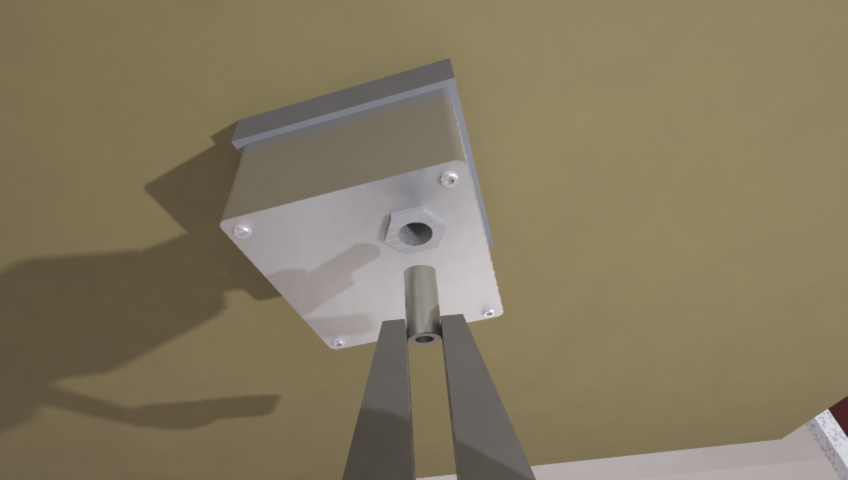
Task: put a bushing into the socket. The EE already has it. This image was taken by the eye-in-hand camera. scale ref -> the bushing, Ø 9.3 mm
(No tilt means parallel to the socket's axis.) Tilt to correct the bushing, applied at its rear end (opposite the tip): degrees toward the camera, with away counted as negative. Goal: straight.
10°
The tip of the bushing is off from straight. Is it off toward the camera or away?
toward
